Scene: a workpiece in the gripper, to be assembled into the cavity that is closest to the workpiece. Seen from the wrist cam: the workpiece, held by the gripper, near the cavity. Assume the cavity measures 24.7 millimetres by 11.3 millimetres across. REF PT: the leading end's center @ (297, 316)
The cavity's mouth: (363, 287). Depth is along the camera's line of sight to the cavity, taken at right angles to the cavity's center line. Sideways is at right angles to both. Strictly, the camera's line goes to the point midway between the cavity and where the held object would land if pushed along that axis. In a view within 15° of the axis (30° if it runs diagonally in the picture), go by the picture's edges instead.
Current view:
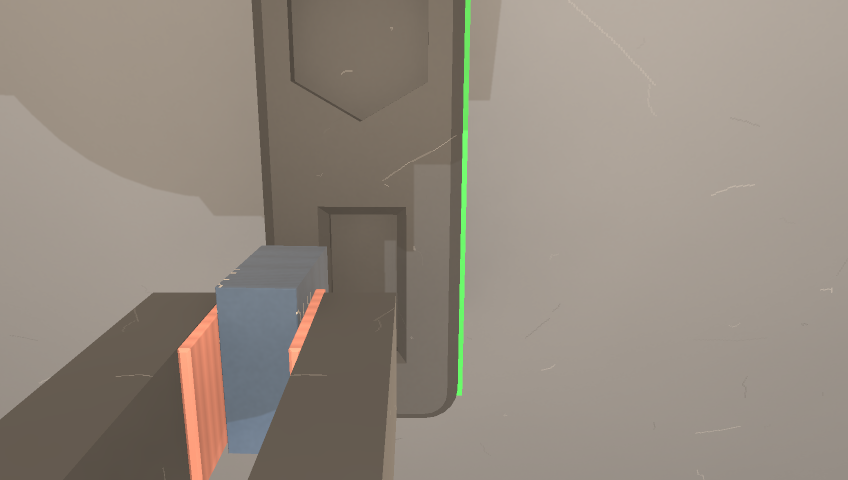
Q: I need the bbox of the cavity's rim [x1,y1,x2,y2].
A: [327, 216, 397, 354]
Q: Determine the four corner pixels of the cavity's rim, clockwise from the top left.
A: (327, 216), (396, 216), (397, 354), (332, 354)
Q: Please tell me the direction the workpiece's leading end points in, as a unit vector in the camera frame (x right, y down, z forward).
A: [0.04, -0.25, 0.97]
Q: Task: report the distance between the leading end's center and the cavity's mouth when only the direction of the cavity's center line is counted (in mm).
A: 6.2 mm
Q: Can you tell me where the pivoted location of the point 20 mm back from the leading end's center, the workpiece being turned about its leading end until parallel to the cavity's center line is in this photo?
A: (268, 372)
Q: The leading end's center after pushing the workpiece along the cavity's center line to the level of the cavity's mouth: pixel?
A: (304, 303)
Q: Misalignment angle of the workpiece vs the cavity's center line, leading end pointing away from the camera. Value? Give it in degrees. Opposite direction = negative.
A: -0.9
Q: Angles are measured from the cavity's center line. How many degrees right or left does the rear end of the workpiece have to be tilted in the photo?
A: 1.9° right.
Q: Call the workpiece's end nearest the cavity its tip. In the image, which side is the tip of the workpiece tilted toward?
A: Right
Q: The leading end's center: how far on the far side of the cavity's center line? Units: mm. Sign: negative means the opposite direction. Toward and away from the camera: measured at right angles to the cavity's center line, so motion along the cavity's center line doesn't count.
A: +6.6
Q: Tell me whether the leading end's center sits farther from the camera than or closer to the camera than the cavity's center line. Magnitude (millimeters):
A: Farther, 6.6 mm
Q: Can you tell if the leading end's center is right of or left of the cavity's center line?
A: Left
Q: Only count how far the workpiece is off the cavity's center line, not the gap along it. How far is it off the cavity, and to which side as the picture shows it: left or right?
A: 8.1 mm to the left
